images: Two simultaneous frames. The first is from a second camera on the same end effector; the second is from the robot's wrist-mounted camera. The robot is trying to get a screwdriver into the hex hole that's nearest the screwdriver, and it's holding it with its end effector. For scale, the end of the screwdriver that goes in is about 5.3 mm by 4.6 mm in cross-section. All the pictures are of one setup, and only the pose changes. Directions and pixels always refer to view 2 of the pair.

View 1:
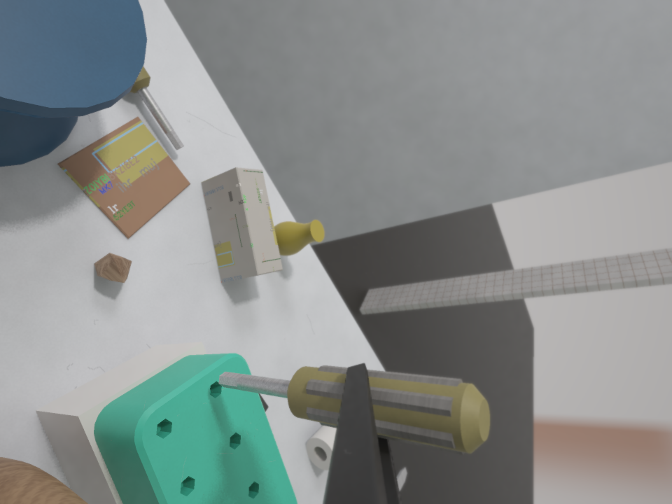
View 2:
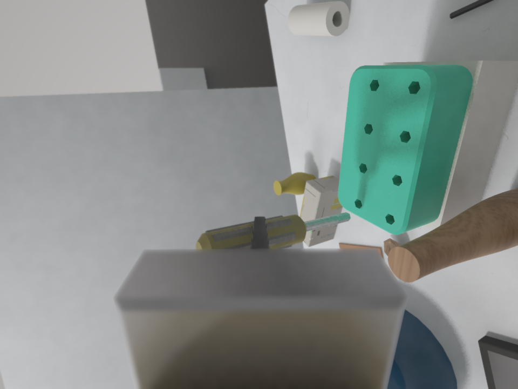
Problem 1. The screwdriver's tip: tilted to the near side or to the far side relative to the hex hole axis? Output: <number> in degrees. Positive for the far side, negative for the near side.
+5
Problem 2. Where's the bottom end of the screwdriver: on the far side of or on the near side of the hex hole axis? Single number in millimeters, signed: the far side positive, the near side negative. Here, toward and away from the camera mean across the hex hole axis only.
+1.7
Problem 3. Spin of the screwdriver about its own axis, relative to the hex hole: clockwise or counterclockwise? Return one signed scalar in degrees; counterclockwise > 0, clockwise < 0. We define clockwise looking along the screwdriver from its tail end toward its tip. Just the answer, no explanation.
+2
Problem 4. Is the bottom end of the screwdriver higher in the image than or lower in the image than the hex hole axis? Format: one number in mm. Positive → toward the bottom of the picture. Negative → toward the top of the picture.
+5.3
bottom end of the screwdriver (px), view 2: x=347, y=216
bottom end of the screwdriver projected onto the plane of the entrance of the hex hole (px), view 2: x=359, y=213

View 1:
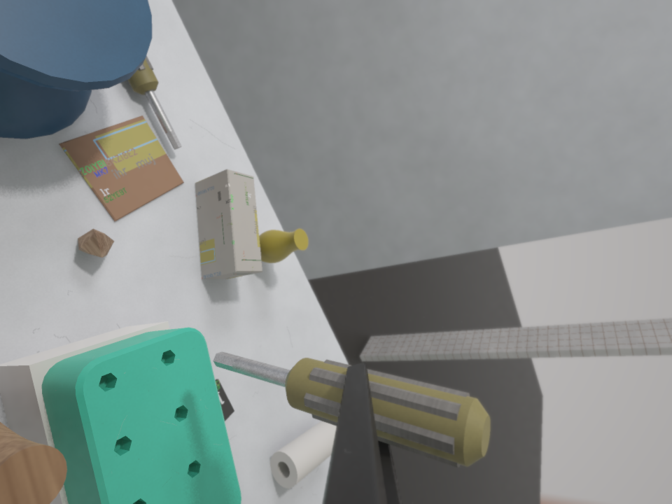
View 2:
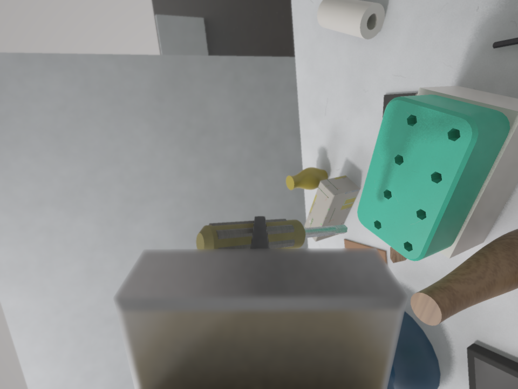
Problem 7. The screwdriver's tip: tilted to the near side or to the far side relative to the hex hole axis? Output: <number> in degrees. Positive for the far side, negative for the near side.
+10
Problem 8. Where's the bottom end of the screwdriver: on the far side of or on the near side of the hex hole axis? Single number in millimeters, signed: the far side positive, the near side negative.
+0.6
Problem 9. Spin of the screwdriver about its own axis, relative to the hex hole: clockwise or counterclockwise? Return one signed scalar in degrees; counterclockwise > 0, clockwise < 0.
-6
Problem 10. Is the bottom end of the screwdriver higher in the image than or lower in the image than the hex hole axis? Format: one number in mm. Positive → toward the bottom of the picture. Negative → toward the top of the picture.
-3.6
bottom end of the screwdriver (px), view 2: x=344, y=229
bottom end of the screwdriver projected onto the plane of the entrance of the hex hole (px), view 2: x=374, y=219

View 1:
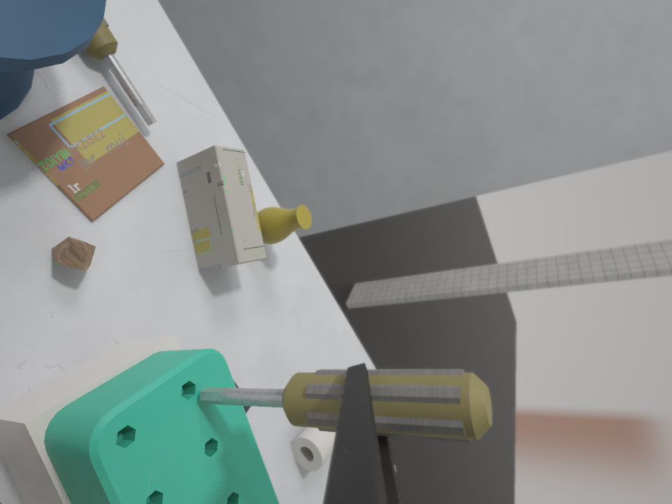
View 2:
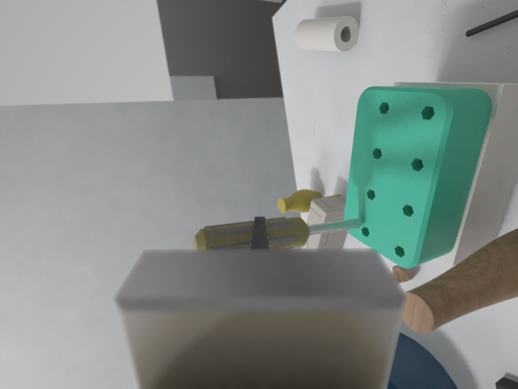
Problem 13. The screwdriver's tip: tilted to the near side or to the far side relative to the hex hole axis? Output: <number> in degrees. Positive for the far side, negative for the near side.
-2
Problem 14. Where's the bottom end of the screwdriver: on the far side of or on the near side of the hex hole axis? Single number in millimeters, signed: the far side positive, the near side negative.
+0.3
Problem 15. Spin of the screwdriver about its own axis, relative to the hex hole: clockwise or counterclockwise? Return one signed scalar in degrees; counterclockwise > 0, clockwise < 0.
0
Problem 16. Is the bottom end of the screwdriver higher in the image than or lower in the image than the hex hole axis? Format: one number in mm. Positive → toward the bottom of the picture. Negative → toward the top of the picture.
-5.4
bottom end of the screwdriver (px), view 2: x=359, y=223
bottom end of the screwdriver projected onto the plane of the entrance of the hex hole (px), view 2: x=361, y=222

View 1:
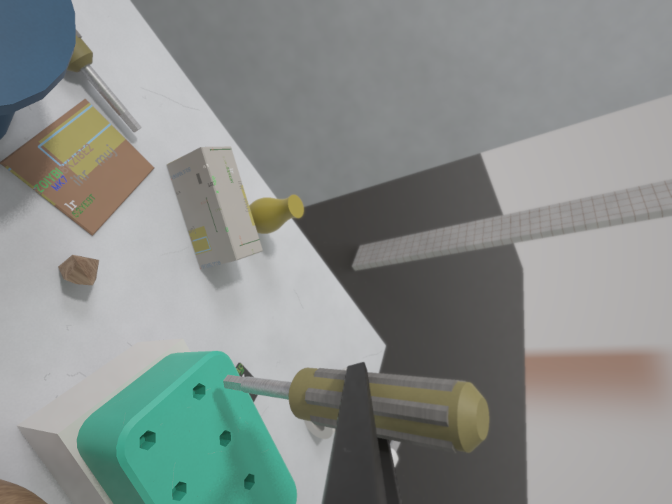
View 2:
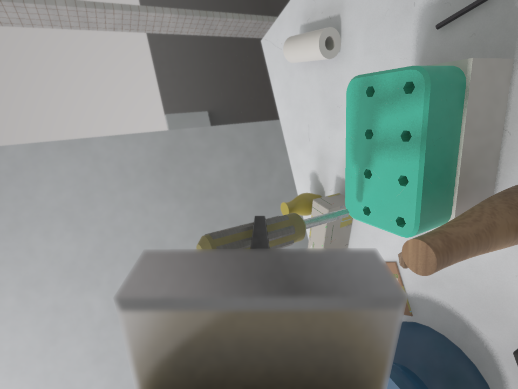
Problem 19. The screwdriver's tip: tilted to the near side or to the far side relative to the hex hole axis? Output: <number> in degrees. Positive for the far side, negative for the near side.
+5
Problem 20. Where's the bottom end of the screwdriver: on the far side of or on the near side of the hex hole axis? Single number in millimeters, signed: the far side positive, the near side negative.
+4.8
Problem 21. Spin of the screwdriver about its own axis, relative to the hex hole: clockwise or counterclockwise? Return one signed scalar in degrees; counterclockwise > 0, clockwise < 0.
+12
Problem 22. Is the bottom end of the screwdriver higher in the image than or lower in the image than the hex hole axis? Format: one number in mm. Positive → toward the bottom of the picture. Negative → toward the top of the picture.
-2.4
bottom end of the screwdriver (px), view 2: x=346, y=212
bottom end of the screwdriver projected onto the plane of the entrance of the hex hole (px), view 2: x=359, y=208

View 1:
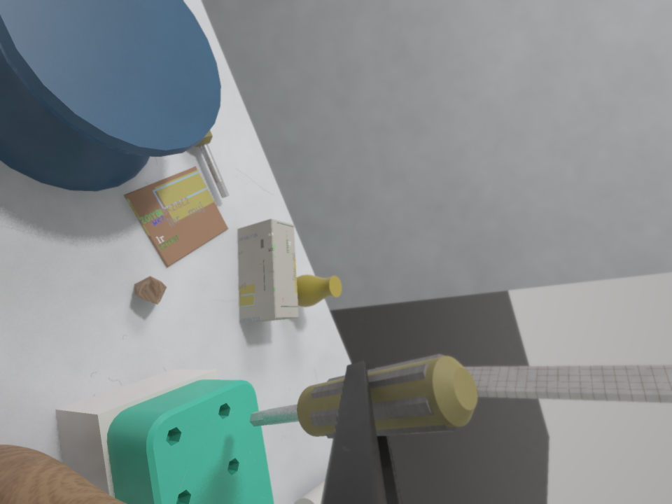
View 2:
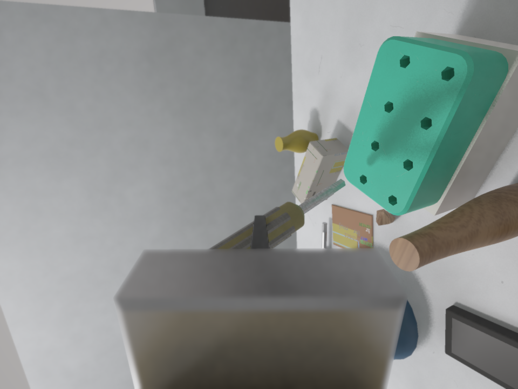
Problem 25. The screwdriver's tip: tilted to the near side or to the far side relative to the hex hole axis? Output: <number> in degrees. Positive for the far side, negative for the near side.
0
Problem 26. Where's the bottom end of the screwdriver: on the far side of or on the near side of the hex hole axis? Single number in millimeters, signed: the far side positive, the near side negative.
-1.7
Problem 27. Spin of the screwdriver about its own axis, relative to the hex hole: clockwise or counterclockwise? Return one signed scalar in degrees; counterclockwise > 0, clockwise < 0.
-4
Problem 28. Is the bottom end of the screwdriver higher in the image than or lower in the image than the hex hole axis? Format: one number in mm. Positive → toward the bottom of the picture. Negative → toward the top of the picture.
-0.9
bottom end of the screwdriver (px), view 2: x=342, y=182
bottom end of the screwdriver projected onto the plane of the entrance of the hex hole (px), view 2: x=365, y=177
